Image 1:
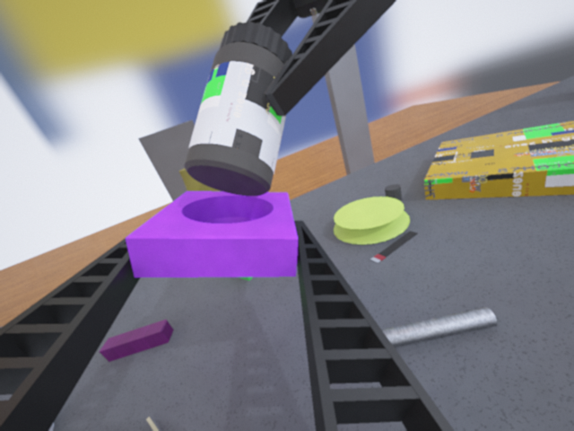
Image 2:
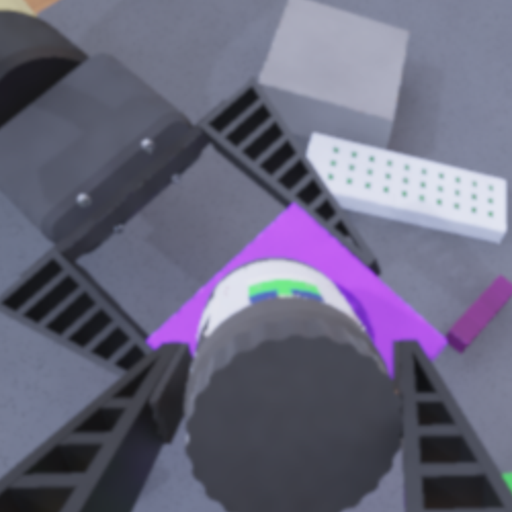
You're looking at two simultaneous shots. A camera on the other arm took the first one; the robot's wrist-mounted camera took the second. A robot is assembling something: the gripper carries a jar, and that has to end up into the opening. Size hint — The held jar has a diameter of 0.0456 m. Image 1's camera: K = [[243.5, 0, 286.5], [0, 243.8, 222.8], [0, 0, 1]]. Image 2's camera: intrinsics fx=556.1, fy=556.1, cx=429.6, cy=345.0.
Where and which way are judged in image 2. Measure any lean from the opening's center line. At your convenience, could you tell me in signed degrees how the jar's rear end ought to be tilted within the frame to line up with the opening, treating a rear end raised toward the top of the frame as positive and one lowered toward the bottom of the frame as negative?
+29°
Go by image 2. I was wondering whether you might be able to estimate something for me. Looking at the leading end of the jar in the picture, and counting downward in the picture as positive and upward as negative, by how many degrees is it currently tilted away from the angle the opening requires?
-29°
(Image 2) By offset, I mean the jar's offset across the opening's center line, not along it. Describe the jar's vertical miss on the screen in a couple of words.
Too far up
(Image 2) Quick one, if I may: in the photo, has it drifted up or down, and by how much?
Up, 4 mm
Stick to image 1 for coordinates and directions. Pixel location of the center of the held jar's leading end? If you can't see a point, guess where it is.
[228, 182]
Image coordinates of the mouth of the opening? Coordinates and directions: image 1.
[229, 207]
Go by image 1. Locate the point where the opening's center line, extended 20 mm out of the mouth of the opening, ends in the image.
[227, 172]
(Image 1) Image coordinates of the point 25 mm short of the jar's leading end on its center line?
[238, 140]
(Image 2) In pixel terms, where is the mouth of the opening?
[302, 344]
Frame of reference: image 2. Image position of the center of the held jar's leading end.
[277, 324]
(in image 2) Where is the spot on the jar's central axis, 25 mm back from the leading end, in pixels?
[282, 349]
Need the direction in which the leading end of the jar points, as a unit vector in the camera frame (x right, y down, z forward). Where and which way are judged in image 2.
[-0.31, -0.32, 0.90]
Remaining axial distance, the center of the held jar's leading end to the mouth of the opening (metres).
0.016 m
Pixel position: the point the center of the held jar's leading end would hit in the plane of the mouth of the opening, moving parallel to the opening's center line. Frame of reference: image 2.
[286, 334]
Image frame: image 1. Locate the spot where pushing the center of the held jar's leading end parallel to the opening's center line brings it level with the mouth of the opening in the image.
[229, 211]
